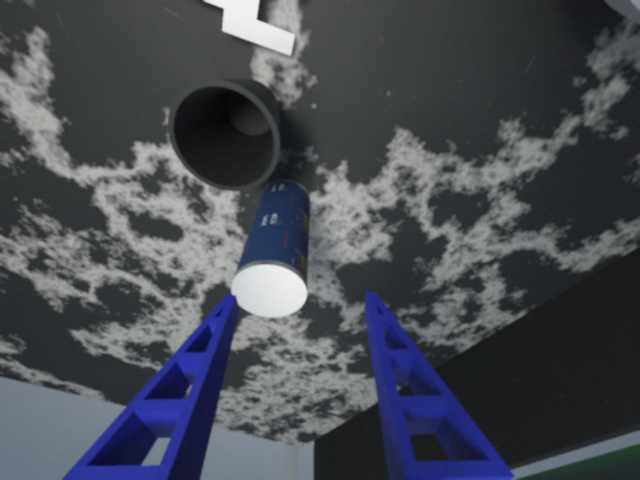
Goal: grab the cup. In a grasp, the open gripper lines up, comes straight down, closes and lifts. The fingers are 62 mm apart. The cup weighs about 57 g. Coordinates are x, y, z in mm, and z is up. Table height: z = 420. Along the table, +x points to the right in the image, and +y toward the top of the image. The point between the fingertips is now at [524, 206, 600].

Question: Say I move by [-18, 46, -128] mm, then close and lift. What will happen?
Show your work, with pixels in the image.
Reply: Open fingertips: [241, 131] and [323, 129]
Their height above the table: 52 mm
Way in: clear.
The fingers overlap it by 39 mm from their tips.
Width at the pads: 10 mm
Once gripped, the pads press on it about 5° from head-on.
Weight: about 57 g
Center of mass: [241, 122], 31 mm horizontally from the middle of where it's gripped
The pads can hold that.
Answer: It's held firmly, and lifts cleanly.
